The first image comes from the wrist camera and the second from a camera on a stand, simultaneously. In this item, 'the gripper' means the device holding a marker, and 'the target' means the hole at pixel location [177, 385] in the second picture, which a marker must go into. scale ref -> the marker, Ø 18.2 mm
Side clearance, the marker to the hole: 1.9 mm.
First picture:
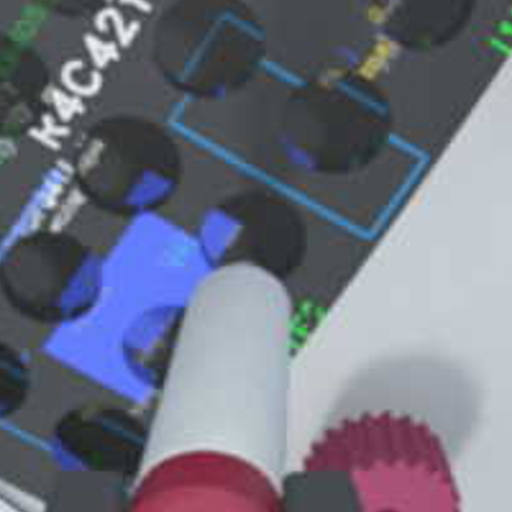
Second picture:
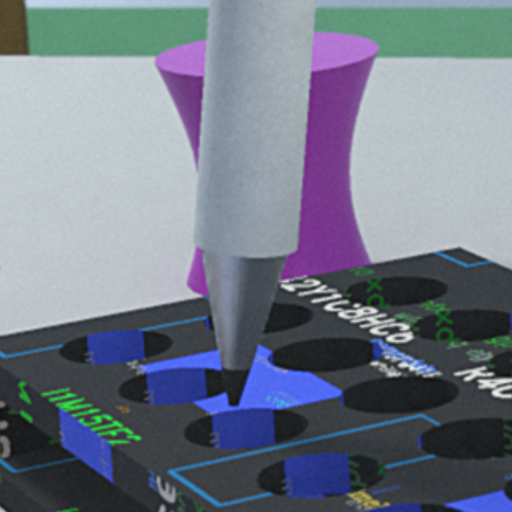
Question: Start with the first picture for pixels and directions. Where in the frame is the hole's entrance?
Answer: [174, 349]

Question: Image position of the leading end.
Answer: [247, 262]

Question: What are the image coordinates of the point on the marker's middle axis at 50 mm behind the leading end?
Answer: [232, 356]

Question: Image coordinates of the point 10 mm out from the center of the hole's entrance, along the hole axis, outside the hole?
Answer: [173, 371]

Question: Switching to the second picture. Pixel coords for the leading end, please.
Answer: [233, 405]

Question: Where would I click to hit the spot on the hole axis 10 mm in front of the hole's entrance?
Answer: [174, 333]

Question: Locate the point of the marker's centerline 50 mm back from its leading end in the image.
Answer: [253, 127]

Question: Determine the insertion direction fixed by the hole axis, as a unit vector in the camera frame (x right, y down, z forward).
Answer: [0.04, 0.98, 0.18]

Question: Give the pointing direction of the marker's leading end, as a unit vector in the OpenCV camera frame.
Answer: [-0.09, 0.98, 0.16]

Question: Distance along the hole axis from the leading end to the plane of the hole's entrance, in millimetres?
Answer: 3.3 mm

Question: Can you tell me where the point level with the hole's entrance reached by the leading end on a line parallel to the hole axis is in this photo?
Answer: [234, 423]

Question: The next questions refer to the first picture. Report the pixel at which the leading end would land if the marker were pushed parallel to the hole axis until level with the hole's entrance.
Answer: [246, 255]

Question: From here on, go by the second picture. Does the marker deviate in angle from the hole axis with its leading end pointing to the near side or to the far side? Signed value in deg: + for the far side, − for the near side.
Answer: 0

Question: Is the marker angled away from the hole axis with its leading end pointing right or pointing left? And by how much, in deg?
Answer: Left, 8 deg

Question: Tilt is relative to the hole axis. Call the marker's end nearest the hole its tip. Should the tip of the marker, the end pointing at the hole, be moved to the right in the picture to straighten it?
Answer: Yes

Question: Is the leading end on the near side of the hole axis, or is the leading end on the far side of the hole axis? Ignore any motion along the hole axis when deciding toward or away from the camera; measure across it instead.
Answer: Near side

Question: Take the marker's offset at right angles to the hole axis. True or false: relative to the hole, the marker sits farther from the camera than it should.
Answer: False

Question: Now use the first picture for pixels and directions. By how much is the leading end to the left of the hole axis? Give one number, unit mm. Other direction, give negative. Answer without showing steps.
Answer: -15.0

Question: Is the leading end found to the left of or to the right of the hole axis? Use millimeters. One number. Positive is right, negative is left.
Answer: 15.0
